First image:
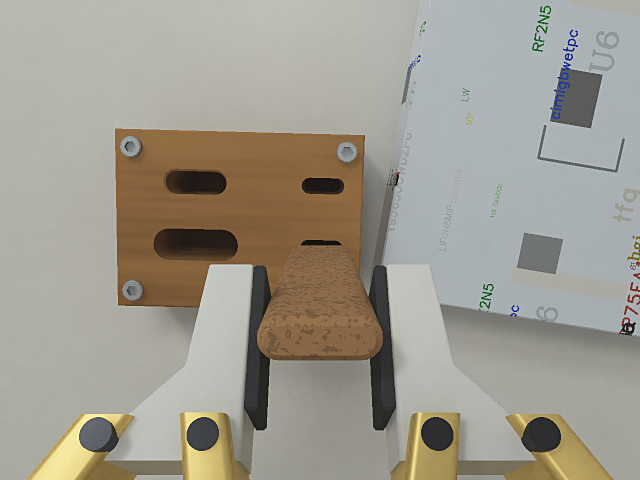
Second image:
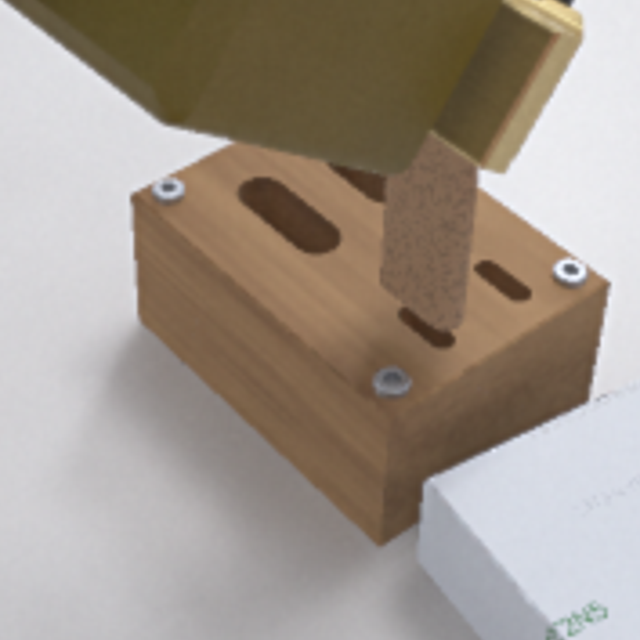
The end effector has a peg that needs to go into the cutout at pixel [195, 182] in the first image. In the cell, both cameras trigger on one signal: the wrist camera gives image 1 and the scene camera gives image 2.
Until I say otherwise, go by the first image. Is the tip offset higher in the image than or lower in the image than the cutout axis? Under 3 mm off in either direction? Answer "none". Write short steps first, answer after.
Tip at (320, 255), cutout at (195, 182)
Gap along the axis ≈ 6.6 mm
Pushed straight in, it lands at (320, 252)
Its miss has a component of 70.1 px down in the image
Scale that way ≈ 3.18 px/mm
Offset = 70.1 / 3.18 = 22.0 mm
Answer: lower

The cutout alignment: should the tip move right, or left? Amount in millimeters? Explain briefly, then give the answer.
Tip at (320, 255), cutout at (195, 182)
Gap along the axis ≈ 6.6 mm
Pushed straight in, it lands at (320, 252)
Its miss has a component of 123.4 px right
Scale that way ≈ 3.19 px/mm
Offset = 123.4 / 3.19 = 38.7 mm
Answer: 38.7 mm left
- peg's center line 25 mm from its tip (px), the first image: (320, 269)
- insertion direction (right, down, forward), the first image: [0.00, -0.11, 0.99]
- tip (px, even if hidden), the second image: (420, 304)
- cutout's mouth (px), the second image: (363, 174)
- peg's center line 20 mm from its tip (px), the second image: (427, 221)
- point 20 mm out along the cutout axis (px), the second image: (367, 95)
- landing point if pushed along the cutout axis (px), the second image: (418, 329)
